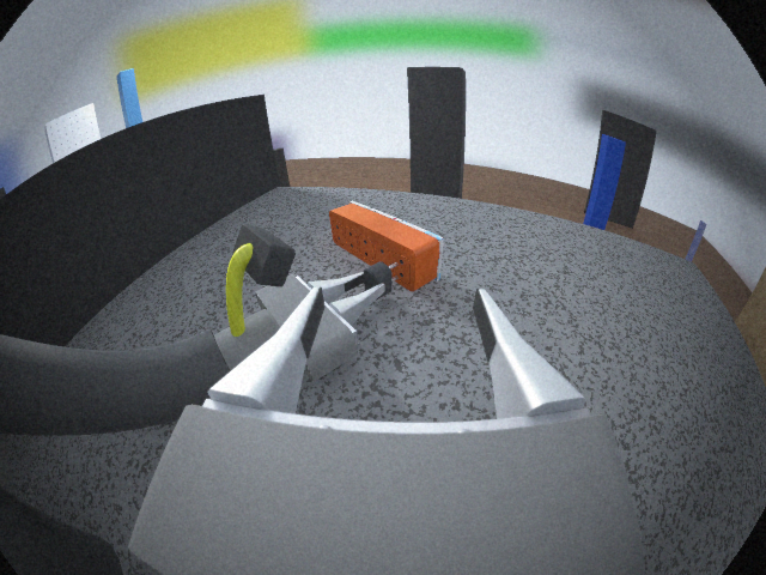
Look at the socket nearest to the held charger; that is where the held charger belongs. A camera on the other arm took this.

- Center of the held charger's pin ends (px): [397, 270]
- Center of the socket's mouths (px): [401, 268]
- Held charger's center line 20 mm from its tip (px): [385, 277]
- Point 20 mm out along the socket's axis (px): [389, 275]
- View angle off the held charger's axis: 56 degrees
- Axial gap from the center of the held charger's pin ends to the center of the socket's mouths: 6.4 mm
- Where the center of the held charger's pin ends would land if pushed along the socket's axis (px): [401, 268]
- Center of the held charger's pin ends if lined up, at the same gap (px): [397, 270]
